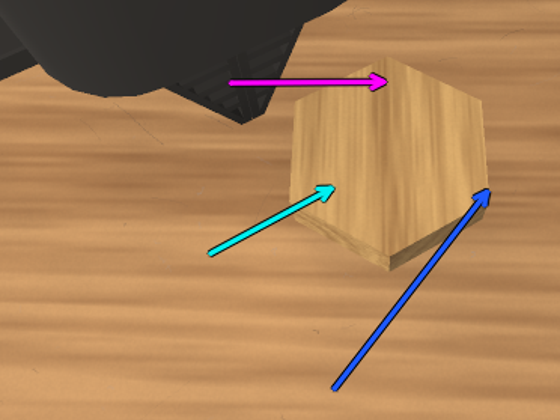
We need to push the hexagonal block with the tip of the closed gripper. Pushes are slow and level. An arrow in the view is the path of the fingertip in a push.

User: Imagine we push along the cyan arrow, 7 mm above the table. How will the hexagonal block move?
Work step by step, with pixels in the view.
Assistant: The push goes from (210, 253) to (331, 188).
In the view, it goes mostly right.
The center of mass is at (388, 160).
The push's line passes through the center of mass.
Pushing right, through the center of mass, slides it with almost no turn.
Answer: It slides along with almost no turn.
